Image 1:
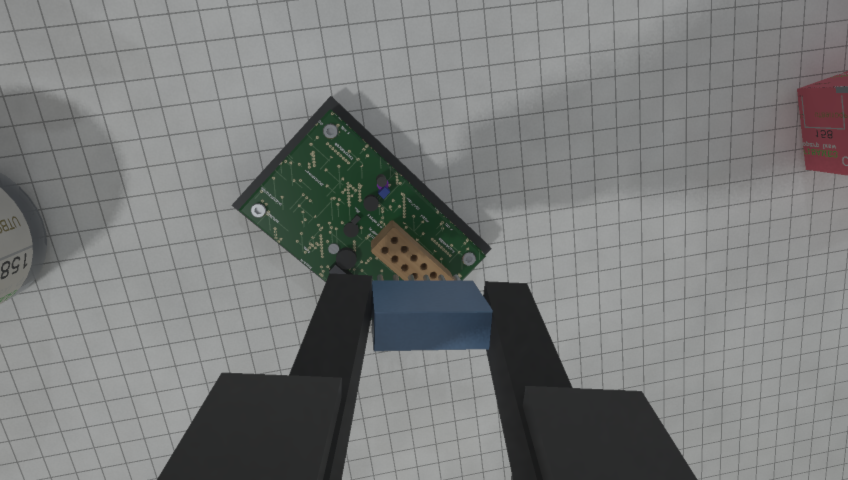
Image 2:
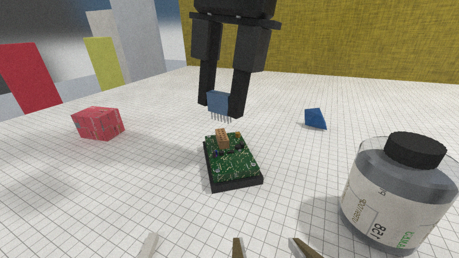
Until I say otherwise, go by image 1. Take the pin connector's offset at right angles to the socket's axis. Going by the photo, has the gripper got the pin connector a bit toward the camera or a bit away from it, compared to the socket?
A bit toward the camera, 1 mm.
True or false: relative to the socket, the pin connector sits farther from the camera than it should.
False
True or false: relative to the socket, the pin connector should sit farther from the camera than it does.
True
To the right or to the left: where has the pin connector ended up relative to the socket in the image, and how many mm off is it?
To the left, 1 mm
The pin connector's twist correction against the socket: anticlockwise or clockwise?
The twist correction is clockwise.
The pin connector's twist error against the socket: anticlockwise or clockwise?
The twist error is anticlockwise.
